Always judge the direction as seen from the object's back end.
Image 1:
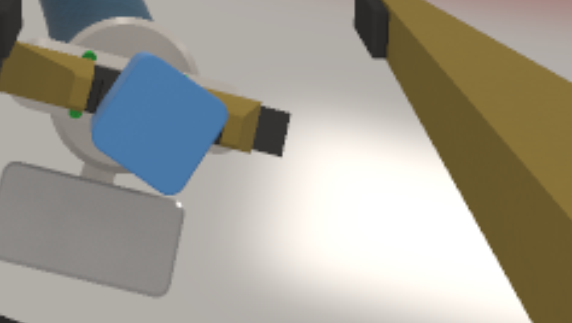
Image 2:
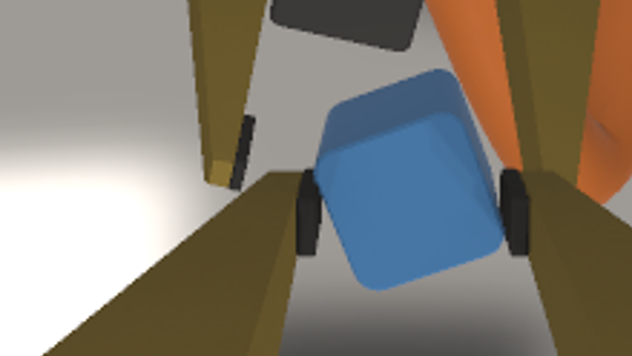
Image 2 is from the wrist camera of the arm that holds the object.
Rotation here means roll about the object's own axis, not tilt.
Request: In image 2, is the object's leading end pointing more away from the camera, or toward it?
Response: Away
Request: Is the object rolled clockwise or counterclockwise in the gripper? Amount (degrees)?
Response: 21° counterclockwise
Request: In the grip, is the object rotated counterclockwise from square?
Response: Yes
